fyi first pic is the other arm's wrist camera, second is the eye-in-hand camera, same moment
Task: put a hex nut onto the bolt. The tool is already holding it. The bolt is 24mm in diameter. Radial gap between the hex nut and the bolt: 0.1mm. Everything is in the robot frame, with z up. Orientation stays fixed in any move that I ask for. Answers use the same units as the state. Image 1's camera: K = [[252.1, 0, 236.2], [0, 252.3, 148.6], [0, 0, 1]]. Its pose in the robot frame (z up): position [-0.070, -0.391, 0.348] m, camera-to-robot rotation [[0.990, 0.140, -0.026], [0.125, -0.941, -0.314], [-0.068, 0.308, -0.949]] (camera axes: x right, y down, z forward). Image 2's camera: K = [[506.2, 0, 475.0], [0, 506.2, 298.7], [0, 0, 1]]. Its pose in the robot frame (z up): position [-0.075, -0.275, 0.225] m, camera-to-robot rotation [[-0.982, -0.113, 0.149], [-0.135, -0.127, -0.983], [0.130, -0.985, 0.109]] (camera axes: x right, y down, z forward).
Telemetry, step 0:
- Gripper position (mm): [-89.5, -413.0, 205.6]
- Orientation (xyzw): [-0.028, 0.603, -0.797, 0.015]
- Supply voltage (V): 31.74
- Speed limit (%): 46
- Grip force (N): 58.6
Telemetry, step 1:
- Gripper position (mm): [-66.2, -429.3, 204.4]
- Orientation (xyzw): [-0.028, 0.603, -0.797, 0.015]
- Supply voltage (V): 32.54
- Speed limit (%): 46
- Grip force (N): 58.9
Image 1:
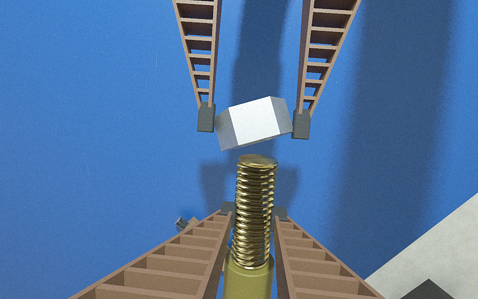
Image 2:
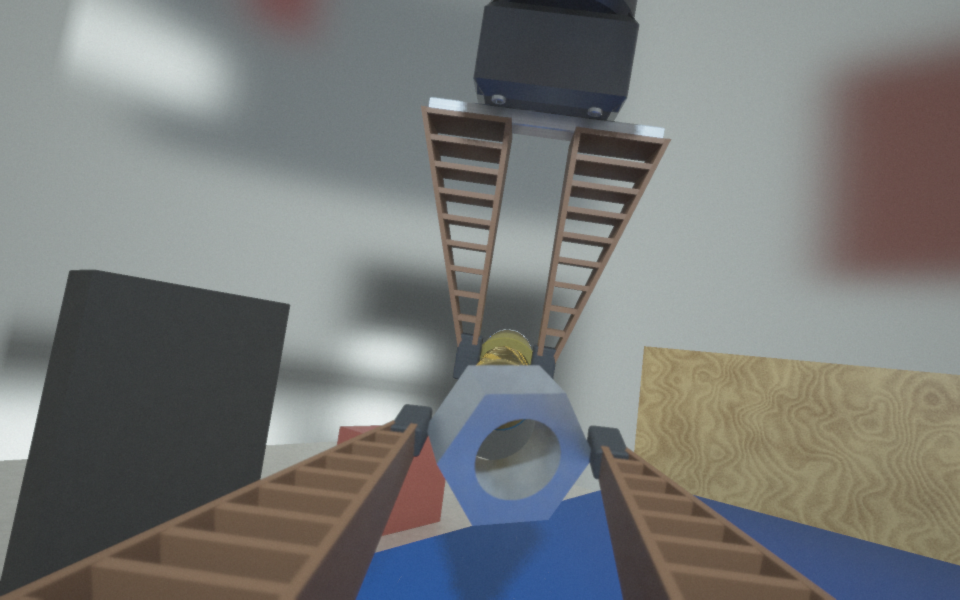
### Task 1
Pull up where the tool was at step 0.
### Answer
[-89.5, -413.0, 205.6]

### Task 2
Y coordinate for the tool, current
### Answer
-429.3
